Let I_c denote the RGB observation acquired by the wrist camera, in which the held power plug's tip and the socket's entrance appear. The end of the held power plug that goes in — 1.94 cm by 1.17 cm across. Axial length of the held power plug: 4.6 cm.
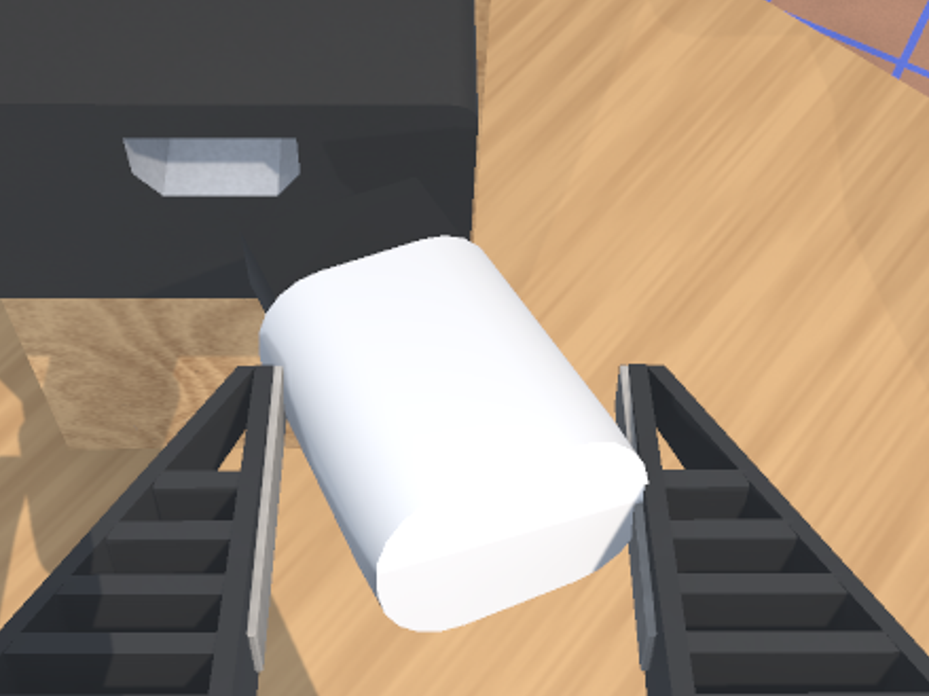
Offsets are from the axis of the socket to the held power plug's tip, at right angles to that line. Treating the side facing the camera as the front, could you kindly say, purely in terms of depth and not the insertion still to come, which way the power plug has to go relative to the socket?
Toward the back
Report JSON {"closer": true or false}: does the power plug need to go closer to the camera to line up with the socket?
{"closer": false}
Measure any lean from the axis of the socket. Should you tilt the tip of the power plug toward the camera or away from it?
toward
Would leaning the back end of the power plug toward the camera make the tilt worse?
Yes
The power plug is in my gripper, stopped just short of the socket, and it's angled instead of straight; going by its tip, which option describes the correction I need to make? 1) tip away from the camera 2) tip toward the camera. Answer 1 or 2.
2
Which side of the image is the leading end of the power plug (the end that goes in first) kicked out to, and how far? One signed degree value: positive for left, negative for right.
18°
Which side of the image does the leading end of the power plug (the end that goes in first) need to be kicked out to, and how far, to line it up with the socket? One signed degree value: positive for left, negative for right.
-18°
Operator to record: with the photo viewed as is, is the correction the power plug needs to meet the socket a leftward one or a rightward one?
Leftward
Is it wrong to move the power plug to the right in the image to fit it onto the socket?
Yes
